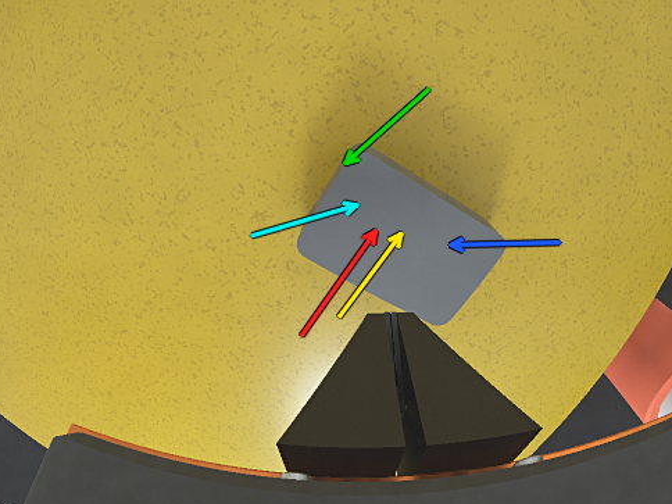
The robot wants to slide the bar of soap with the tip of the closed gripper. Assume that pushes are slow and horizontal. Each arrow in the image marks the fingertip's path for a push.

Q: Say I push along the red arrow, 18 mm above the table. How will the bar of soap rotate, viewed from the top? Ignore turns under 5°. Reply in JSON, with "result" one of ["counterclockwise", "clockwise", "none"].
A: {"result": "clockwise"}
